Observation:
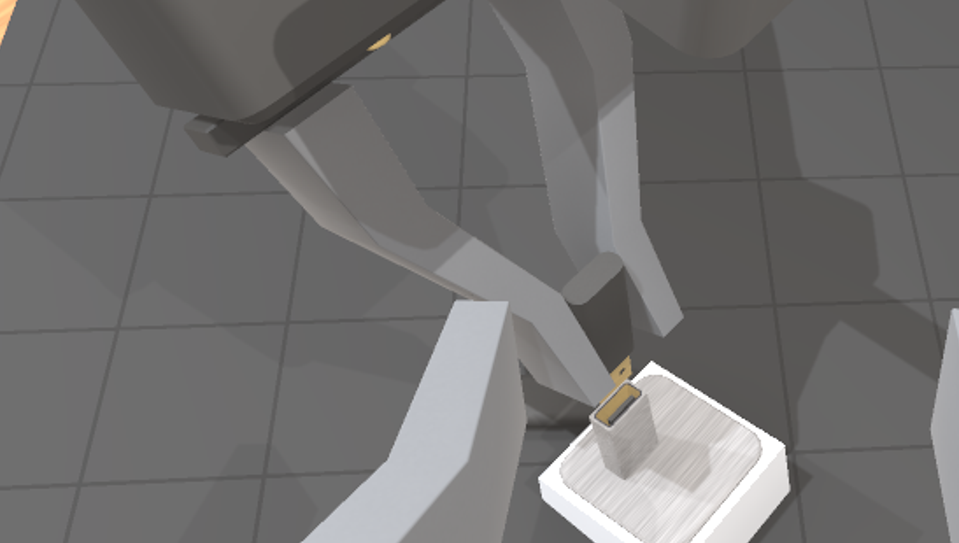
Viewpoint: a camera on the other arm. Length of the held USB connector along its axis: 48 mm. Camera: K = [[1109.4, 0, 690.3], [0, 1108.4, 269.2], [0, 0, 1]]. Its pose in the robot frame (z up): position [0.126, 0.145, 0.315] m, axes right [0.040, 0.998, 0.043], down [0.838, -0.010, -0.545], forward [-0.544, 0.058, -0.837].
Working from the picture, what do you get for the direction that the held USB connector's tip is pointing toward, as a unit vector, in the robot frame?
[0.05, 0.07, -1.00]
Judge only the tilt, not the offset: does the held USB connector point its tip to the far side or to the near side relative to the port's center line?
far side
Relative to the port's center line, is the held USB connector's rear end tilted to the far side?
no
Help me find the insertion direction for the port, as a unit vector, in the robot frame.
[0.12, 0.14, -0.98]
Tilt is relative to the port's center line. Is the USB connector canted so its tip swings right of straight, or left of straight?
Left
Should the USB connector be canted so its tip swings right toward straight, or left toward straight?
Right
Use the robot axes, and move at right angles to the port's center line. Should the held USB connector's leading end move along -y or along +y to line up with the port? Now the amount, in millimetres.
+y, 1 mm
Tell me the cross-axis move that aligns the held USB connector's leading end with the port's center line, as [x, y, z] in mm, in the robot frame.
[0.4, 0.6, 0.1]
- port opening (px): [618, 404]
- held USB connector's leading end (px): [610, 384]
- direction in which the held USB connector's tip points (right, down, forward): [0.02, 0.58, 0.81]
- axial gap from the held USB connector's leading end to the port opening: 9 mm
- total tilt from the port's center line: 6°
